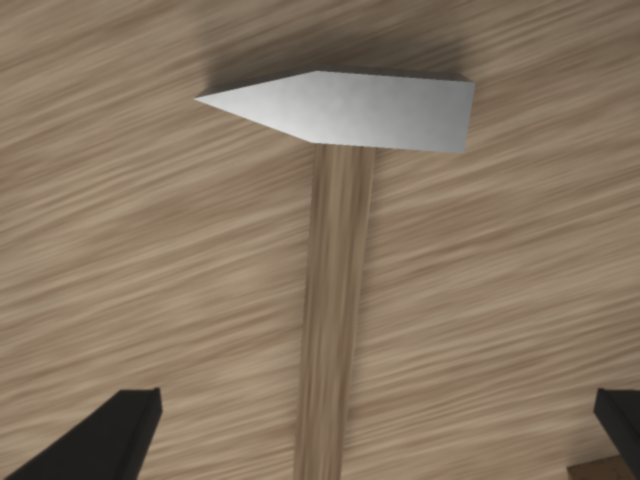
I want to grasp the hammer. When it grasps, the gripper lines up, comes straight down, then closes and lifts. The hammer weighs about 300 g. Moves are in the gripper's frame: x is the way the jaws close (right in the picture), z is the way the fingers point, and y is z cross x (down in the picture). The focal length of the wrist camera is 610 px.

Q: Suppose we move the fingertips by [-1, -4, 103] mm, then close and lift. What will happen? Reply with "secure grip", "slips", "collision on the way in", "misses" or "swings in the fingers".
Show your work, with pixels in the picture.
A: Open fingertips: [230, 203] and [468, 202]
Their height above the table: 20 mm
Way in: clear.
Between the pads: nothing. They close 3 mm short of it.
Answer: misses
